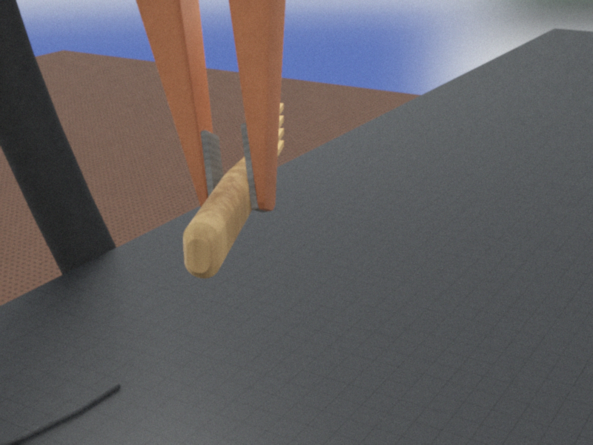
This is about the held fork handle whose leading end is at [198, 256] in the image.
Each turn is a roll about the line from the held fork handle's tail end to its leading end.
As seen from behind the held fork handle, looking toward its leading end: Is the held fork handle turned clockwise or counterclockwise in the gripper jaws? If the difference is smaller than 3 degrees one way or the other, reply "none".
counterclockwise
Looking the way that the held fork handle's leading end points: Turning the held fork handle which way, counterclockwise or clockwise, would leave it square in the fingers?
clockwise
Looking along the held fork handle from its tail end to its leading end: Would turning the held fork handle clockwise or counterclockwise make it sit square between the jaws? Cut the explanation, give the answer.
clockwise
